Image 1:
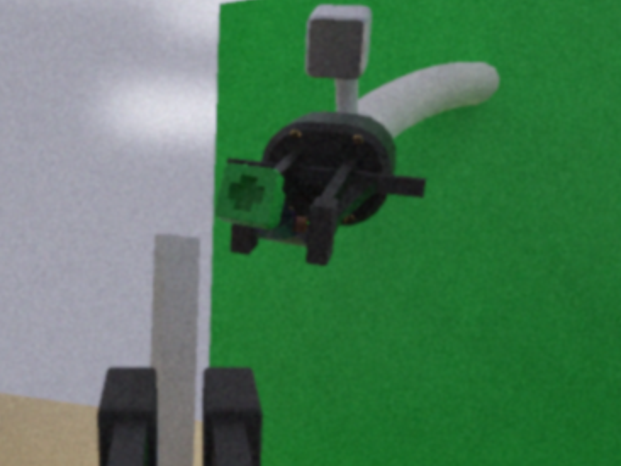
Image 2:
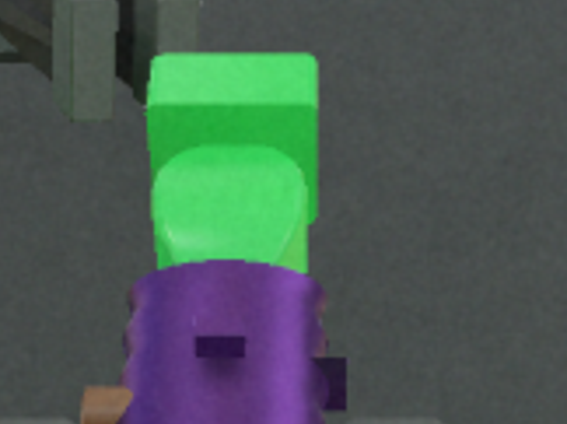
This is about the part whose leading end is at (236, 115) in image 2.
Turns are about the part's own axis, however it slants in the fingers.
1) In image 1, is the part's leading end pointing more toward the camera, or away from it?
Toward
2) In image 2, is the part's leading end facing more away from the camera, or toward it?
Away
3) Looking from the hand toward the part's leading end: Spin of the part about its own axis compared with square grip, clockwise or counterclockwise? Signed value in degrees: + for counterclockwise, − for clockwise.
+2.5
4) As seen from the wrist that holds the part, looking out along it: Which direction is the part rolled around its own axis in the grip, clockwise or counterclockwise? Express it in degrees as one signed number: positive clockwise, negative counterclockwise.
-2.5
